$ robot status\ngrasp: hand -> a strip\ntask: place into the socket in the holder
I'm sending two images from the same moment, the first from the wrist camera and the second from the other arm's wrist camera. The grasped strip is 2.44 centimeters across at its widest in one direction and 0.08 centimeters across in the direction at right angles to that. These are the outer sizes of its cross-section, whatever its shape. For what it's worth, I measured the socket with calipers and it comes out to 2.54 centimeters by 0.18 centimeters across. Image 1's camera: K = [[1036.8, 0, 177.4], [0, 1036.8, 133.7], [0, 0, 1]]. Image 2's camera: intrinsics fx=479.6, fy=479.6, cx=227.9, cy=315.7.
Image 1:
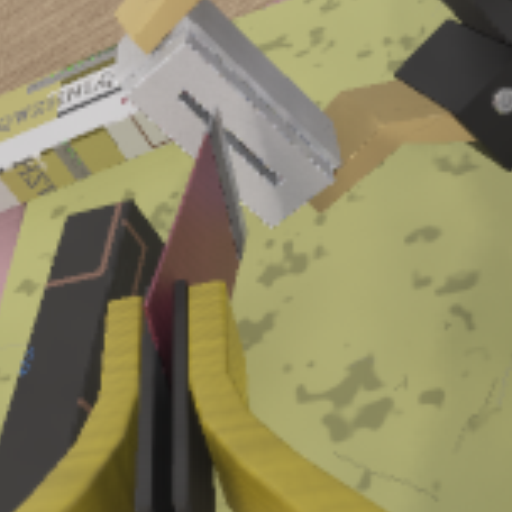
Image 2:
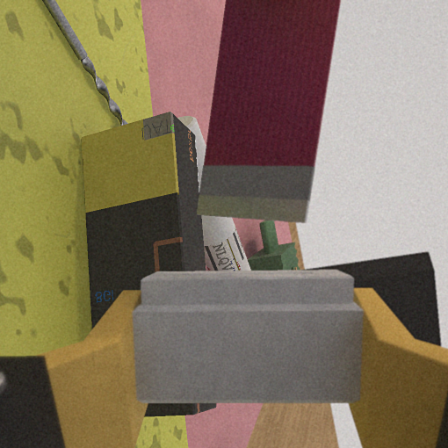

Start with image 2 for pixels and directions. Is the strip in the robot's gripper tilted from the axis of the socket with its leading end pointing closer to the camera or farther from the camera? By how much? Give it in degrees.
closer, 4.6°
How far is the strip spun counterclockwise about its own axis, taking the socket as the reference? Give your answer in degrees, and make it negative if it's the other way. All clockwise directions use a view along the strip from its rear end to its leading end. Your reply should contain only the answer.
-30.8
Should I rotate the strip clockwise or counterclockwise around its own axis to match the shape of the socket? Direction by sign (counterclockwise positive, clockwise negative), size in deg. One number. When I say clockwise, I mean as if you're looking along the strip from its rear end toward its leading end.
30.8
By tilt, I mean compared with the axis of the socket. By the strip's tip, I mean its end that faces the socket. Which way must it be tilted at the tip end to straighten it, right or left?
right
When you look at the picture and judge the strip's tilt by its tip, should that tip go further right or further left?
The tip should go further right.
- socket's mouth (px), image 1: [231, 140]
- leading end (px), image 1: [231, 171]
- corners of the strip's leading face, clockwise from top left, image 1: [214, 107], [219, 106], [247, 231], [242, 231]
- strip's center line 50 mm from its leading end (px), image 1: [177, 358]
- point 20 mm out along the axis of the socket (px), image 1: [234, 203]
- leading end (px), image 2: [247, 218]
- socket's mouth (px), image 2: [246, 273]
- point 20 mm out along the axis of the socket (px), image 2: [245, 169]
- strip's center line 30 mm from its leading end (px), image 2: [271, 58]
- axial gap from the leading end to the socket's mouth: 10.7 mm
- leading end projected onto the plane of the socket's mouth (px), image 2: [248, 273]
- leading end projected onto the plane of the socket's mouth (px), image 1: [229, 139]
